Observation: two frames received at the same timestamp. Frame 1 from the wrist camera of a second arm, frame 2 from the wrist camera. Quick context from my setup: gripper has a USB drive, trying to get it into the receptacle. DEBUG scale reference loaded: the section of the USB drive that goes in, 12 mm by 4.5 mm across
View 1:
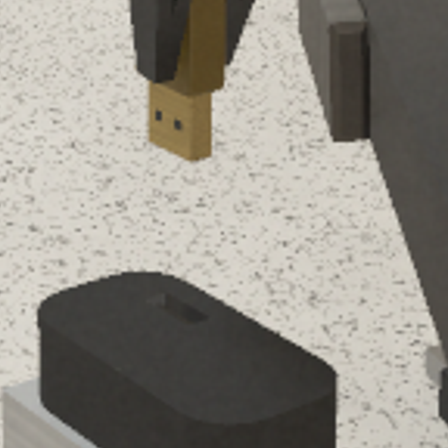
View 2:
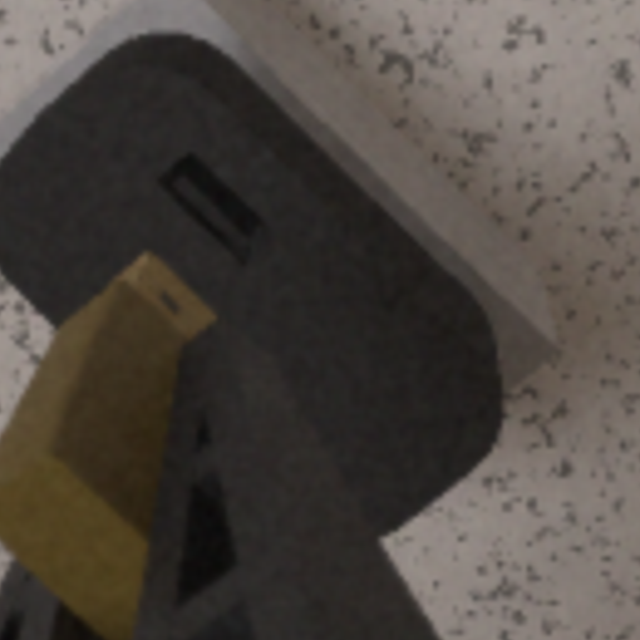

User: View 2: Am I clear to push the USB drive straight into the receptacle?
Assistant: Yes. It's lined up and straight, so push it straight in.
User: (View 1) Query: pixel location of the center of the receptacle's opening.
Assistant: [177, 308]
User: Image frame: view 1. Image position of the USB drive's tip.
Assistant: [179, 149]
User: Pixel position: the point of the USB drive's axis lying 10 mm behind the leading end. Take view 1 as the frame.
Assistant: [179, 93]
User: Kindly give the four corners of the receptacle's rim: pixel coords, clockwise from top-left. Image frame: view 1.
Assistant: [145, 299], [167, 292], [211, 318], [188, 325]
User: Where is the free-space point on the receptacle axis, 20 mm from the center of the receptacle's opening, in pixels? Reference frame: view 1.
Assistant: [178, 201]
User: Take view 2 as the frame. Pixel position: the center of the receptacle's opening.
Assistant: [217, 209]
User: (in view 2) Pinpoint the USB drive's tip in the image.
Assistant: [181, 317]
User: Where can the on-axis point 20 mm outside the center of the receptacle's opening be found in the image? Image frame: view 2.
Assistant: [193, 278]
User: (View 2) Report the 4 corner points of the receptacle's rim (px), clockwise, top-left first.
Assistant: [155, 180], [191, 149], [279, 236], [243, 267]
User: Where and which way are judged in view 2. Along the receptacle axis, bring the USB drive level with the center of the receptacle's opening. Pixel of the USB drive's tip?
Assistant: [218, 208]
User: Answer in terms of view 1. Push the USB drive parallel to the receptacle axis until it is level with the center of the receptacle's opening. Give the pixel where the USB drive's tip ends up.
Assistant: [178, 308]
